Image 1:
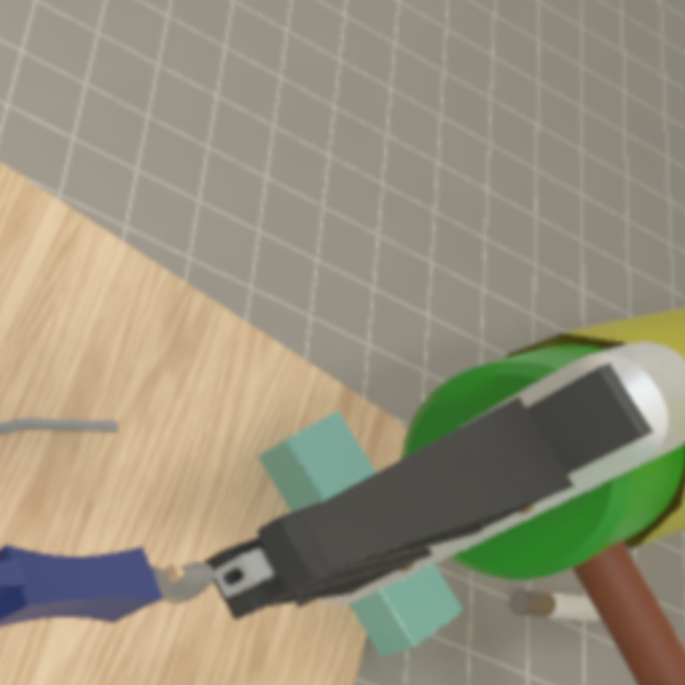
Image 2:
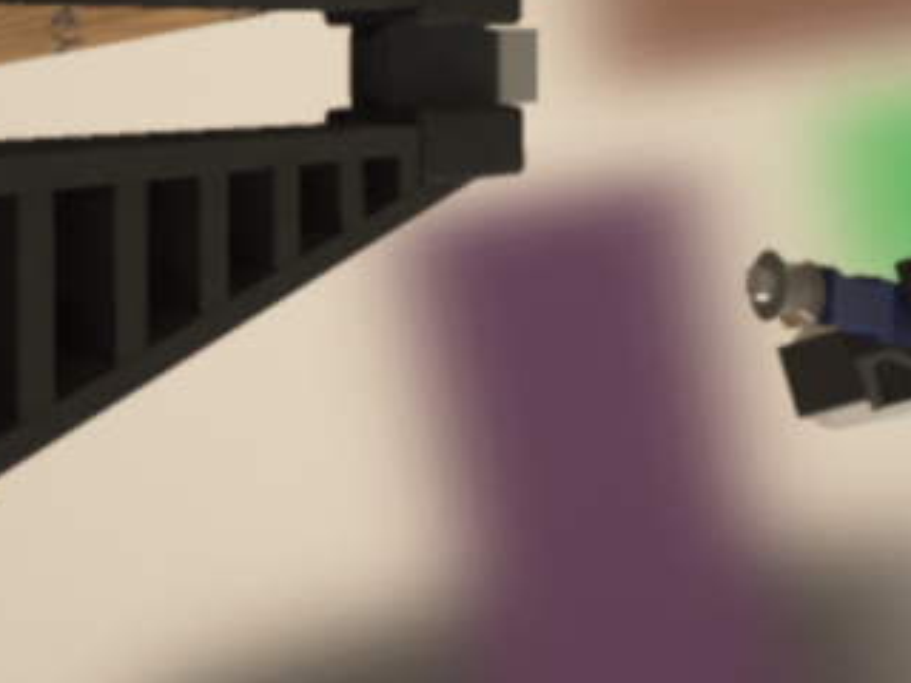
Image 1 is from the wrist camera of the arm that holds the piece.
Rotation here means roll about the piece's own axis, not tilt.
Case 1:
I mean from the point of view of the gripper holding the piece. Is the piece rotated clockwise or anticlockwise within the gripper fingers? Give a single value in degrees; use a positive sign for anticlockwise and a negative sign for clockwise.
+22

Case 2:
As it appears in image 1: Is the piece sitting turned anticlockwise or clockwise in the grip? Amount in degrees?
Anticlockwise, 22 degrees

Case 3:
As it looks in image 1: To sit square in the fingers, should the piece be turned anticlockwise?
No
